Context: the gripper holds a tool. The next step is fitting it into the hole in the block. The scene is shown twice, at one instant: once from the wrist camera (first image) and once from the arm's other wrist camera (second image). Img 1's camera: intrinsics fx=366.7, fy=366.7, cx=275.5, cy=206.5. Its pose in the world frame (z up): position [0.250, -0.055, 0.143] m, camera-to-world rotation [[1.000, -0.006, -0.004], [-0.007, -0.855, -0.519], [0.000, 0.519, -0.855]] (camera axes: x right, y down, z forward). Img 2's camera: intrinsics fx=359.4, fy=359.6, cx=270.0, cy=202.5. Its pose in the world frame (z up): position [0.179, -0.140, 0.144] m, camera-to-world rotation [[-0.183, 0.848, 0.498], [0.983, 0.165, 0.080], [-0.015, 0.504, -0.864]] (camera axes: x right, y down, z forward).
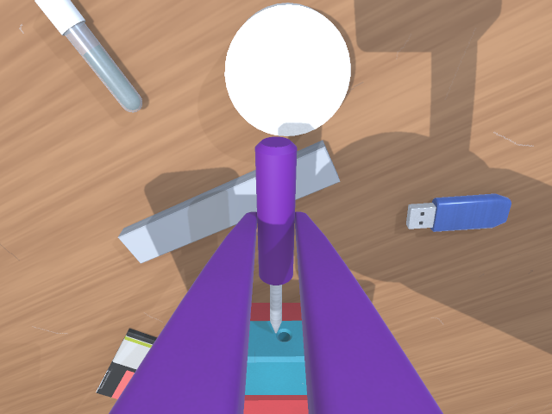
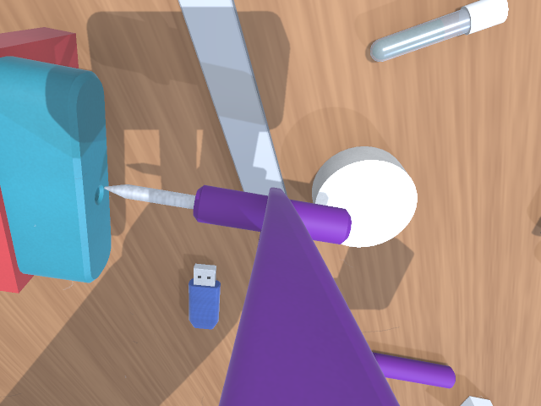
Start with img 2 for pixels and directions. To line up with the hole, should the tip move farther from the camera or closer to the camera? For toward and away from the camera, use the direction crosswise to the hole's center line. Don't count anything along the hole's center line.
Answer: Farther
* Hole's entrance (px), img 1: [284, 335]
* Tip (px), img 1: [276, 332]
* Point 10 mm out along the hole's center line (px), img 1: [284, 319]
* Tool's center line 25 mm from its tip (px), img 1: [276, 291]
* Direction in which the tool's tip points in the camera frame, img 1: [0.00, 0.86, 0.51]
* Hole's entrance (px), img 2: [99, 195]
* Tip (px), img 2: [104, 187]
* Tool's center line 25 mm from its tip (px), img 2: [175, 199]
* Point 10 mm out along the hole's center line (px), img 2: [127, 199]
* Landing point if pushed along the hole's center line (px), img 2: [98, 186]
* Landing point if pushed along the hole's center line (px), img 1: [276, 335]
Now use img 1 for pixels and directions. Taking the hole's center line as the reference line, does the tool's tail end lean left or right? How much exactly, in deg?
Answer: 0°
